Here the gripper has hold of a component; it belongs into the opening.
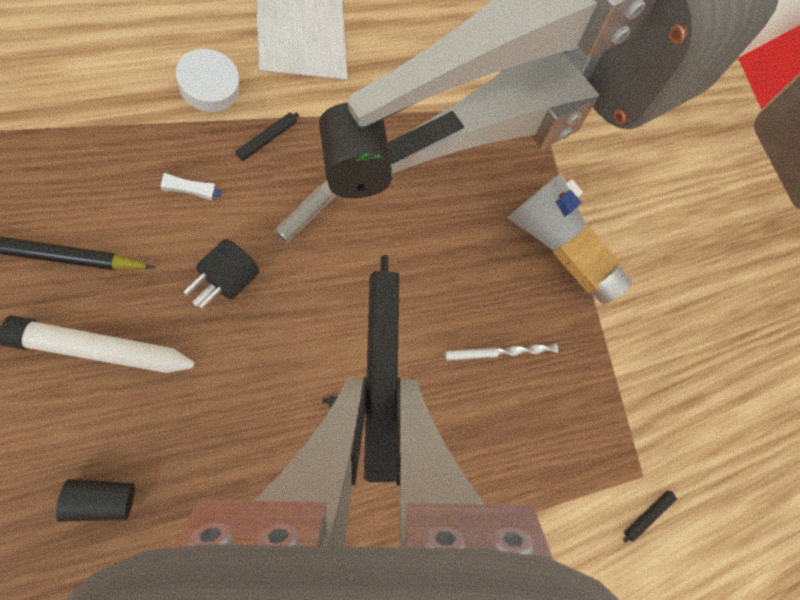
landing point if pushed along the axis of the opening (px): [372, 183]

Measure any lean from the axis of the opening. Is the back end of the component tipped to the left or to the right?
left

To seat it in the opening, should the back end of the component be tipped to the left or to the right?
right
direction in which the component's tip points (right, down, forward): [0.02, -0.98, 0.19]
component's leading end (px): [384, 256]

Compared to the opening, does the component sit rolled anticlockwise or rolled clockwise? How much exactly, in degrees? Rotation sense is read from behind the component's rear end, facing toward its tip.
Unclear from this view: probably between 39° clockwise and 7° clockwise. A closer look or another angle would help.
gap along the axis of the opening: 22.0 mm
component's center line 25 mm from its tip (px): [382, 350]

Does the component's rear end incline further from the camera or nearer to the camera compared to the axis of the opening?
further

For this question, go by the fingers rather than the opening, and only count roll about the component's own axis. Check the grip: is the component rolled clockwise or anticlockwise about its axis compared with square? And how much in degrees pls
Hard to tell from this view: probably between 21° clockwise and 11° anticlockwise. I'd look again from closer, or from another side.
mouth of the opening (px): [361, 188]
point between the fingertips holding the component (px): [382, 388]

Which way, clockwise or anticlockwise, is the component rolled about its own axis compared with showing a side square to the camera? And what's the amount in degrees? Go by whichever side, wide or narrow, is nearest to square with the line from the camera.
Unclear from this view: somewhere between 40° clockwise and 8° clockwise. I'd look again from closer, or from another side.
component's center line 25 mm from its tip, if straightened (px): [399, 348]

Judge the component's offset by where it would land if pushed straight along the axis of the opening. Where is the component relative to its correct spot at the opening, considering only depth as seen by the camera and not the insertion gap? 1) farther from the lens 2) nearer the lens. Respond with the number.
2

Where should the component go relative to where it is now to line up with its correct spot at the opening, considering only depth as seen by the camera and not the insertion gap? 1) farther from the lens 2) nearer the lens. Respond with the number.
1
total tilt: 12°
